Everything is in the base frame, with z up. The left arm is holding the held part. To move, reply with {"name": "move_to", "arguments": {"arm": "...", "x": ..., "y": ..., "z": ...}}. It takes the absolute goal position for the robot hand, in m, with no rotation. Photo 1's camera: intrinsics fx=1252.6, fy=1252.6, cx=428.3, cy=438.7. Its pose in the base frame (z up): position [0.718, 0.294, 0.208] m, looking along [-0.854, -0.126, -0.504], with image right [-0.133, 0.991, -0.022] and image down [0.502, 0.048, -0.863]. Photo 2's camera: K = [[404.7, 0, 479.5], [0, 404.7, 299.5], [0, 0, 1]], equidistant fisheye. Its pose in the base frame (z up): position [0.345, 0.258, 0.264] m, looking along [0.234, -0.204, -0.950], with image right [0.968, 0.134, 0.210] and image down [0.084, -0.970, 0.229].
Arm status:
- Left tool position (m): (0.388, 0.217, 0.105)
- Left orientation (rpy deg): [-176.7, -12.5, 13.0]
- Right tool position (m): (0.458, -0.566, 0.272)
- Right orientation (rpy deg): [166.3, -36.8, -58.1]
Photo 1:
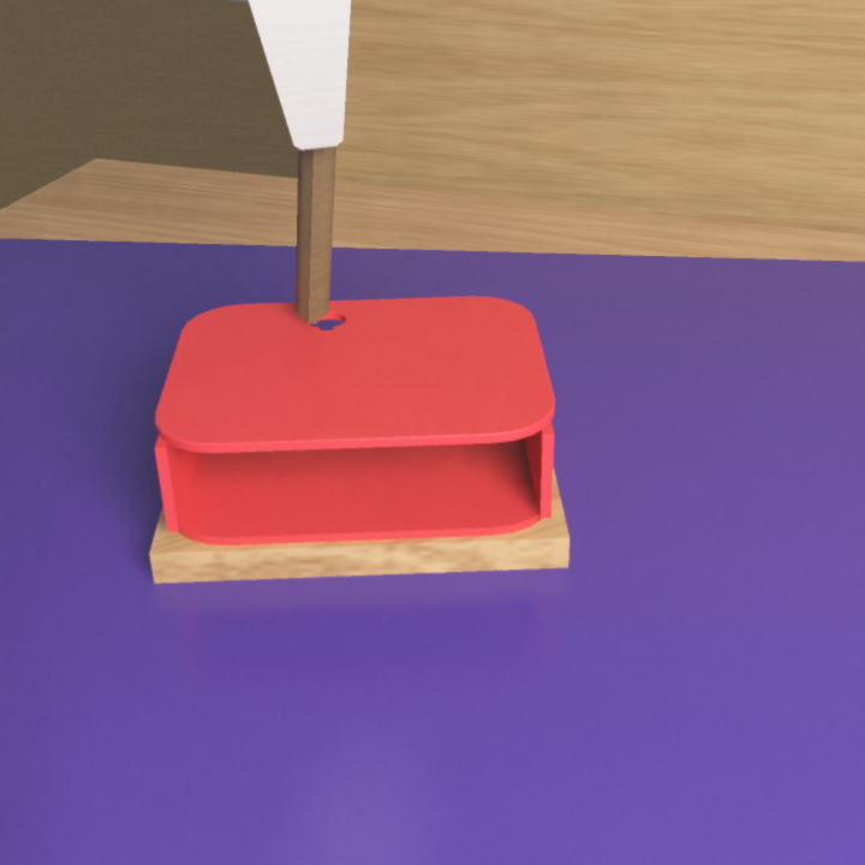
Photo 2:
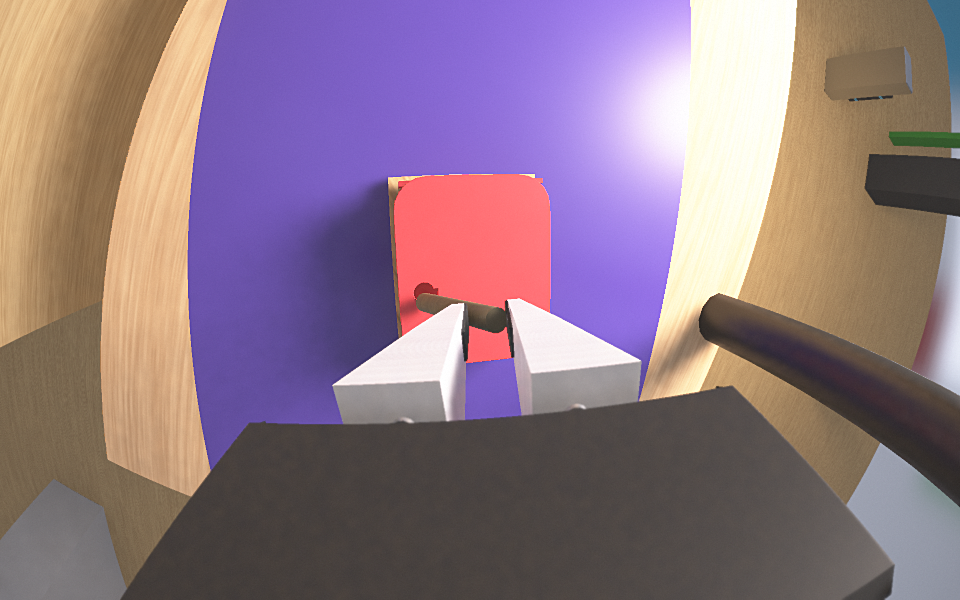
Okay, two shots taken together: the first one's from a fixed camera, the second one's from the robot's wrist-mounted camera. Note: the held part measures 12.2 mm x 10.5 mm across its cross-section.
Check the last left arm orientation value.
[-176.7, -12.5, 13.0]
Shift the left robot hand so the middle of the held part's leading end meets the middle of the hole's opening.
{"name": "move_to", "arguments": {"arm": "left", "x": 0.388, "y": 0.221, "z": 0.101}}
